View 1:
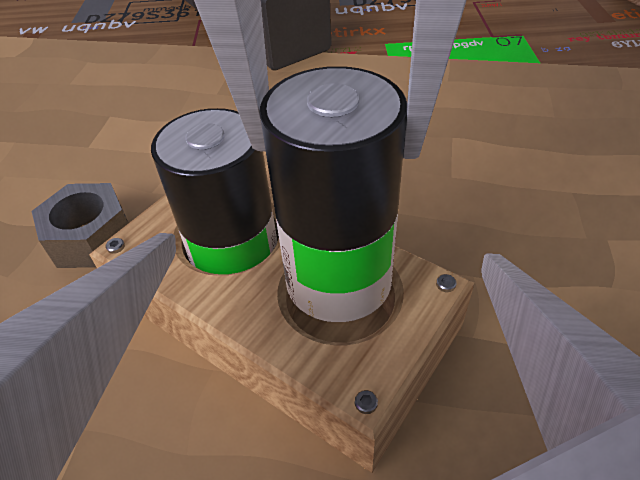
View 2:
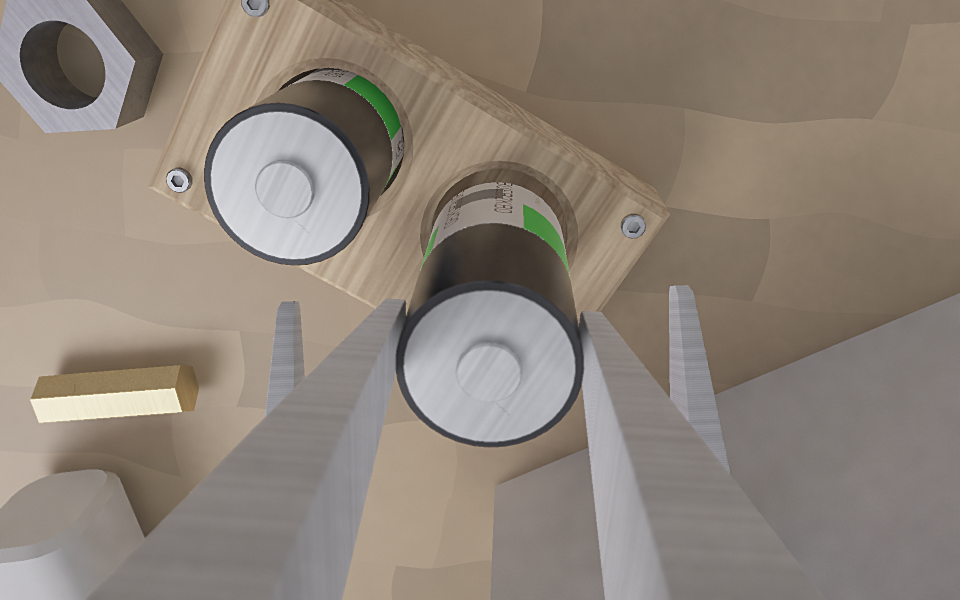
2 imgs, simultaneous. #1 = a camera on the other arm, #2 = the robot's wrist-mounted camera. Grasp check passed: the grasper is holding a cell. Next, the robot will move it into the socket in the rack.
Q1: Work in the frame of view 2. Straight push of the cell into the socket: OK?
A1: Yes. It's lined up and straight, so slide it straight in.
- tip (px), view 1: [338, 278]
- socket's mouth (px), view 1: [340, 290]
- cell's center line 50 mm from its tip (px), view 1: [333, 103]
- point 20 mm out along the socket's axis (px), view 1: [338, 236]
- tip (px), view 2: [496, 246]
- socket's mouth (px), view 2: [498, 238]
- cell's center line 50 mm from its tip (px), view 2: [489, 369]
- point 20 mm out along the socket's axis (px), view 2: [496, 275]
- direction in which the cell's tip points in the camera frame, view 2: [0.04, -0.40, 0.92]
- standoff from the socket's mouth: 4.8 mm
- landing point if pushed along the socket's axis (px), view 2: [497, 238]
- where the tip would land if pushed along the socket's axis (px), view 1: [339, 290]
